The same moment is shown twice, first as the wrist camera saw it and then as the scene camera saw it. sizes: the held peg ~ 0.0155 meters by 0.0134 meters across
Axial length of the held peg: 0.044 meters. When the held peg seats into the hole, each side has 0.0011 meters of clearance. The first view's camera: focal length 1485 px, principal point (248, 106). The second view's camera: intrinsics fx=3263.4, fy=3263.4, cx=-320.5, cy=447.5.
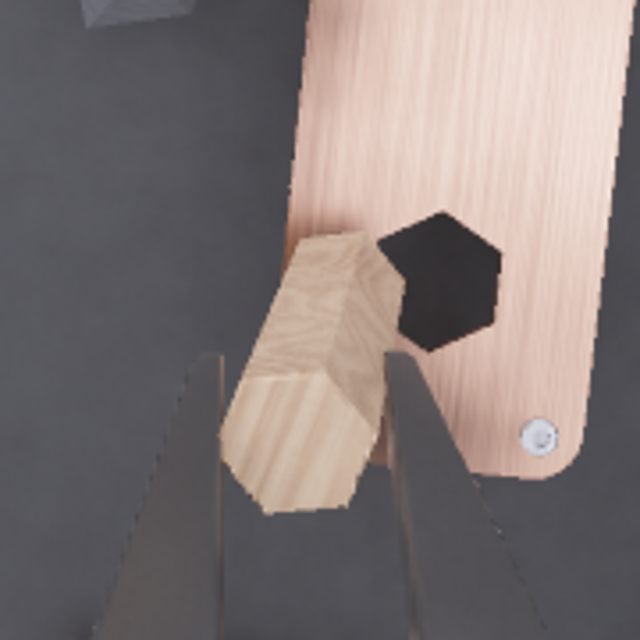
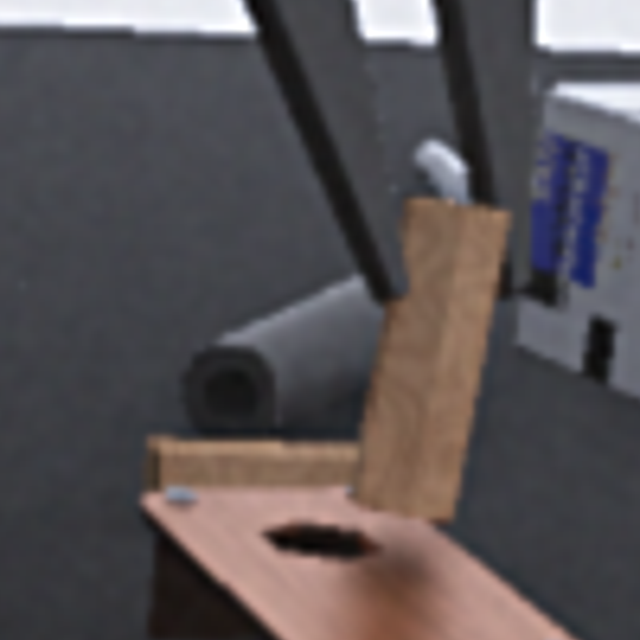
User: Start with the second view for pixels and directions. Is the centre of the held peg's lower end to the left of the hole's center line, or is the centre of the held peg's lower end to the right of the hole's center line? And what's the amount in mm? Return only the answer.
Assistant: Right, 10 mm
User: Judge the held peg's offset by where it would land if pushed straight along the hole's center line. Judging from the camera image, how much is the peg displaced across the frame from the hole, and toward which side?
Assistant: 10 mm toward the right
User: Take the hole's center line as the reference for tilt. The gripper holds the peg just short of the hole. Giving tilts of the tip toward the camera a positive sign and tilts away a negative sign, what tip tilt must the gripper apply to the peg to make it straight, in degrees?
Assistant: -12°
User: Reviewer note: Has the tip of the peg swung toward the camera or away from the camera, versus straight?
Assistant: The tip has swung 12° toward the camera.
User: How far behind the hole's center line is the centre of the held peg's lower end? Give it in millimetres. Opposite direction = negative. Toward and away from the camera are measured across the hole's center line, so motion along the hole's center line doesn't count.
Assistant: +6
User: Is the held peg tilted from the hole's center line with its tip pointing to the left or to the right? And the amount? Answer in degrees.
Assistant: Left, 4°
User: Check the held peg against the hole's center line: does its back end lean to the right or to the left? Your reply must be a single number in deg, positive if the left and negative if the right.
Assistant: -4
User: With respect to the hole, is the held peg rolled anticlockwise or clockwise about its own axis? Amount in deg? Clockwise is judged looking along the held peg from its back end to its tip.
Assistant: Clockwise, 15°
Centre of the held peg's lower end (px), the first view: (341, 287)
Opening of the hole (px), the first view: (435, 282)
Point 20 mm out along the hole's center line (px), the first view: (459, 317)
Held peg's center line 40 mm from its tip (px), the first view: (299, 426)
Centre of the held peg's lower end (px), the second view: (399, 511)
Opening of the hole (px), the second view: (321, 540)
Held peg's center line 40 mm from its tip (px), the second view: (452, 233)
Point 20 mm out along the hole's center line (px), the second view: (335, 405)
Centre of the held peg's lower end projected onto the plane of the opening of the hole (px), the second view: (396, 536)
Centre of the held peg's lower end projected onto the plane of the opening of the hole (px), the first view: (339, 281)
